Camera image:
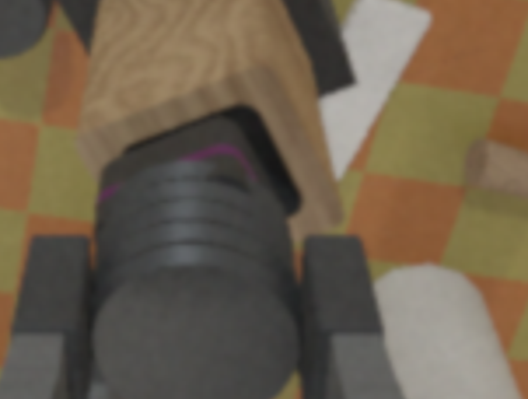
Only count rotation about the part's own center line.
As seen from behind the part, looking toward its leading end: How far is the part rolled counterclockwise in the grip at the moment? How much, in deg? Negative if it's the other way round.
26

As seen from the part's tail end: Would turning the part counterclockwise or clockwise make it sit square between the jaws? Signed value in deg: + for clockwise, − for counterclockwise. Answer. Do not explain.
26

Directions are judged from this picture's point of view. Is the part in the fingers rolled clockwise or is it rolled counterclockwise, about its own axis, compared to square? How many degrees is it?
Counterclockwise, 26°
